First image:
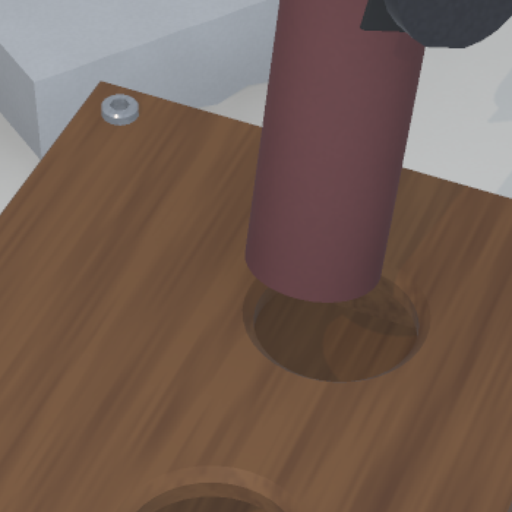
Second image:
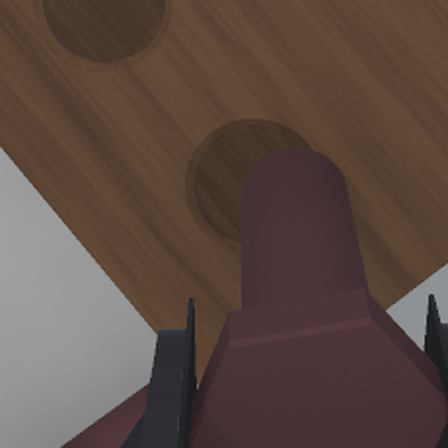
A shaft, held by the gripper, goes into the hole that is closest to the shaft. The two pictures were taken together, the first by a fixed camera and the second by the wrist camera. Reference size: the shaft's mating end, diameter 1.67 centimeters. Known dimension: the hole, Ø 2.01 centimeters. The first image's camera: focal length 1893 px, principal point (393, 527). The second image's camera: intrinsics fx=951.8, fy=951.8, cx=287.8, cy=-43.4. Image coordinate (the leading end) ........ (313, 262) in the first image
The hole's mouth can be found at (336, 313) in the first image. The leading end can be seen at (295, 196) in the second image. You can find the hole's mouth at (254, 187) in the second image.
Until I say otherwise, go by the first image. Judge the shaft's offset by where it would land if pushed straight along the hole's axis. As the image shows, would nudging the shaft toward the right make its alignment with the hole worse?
No
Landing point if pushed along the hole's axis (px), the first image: (312, 278)
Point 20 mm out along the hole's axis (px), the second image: (242, 233)
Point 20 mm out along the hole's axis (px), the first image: (344, 186)
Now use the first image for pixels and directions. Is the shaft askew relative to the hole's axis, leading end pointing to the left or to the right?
Left
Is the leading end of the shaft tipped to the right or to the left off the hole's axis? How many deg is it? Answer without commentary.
Left, 6°
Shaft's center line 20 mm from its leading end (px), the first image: (337, 116)
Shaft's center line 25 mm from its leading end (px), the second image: (304, 289)
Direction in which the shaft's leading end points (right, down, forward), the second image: [-0.04, -0.25, 0.97]
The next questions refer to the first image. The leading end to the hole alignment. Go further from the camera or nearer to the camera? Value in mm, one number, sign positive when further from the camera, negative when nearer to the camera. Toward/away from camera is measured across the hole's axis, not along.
-5.8
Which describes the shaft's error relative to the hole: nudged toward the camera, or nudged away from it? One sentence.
It's nudged away from the camera.
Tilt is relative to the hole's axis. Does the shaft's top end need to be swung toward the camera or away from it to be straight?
The top end needs to be swung toward the camera.
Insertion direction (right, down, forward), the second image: [0.05, -0.07, 1.00]
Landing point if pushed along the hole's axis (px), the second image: (295, 191)
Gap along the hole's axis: 2.6 mm
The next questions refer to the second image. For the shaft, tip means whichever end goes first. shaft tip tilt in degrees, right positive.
-7
